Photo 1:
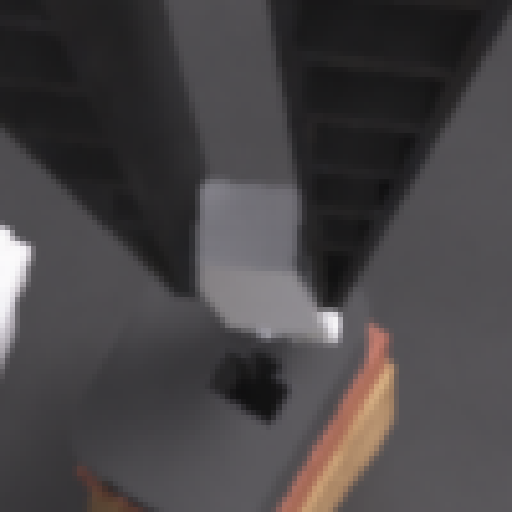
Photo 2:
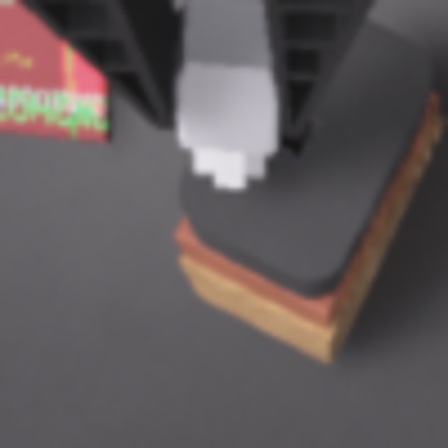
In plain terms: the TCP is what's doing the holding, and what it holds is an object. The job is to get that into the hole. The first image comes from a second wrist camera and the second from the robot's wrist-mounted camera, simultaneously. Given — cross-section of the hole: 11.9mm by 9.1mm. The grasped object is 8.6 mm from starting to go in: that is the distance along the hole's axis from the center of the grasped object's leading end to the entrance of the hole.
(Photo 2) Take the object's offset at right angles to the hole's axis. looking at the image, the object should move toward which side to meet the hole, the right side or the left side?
the right side
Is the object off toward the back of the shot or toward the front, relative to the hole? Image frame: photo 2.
Toward the front
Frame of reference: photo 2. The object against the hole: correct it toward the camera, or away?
away
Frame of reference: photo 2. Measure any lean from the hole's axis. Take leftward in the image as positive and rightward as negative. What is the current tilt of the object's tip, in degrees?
6°
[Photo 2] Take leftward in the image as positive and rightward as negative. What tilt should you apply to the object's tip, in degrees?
-6°
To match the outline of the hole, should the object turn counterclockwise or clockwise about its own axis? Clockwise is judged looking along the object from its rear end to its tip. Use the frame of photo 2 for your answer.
clockwise
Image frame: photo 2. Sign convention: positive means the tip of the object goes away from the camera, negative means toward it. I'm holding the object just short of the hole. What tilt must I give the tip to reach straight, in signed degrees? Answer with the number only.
4
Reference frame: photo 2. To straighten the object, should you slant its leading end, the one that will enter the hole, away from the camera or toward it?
away
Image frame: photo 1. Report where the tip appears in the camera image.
(299, 317)
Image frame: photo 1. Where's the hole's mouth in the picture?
(249, 387)
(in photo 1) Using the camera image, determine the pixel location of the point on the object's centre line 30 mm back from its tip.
(262, 253)
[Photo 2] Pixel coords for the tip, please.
(230, 156)
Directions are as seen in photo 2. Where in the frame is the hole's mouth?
(278, 124)
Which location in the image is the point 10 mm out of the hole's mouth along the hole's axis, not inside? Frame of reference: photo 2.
(275, 102)
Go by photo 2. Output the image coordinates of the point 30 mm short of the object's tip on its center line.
(229, 67)
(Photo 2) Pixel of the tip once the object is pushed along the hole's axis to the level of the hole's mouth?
(234, 172)
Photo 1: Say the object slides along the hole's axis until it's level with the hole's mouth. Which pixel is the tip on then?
(302, 336)
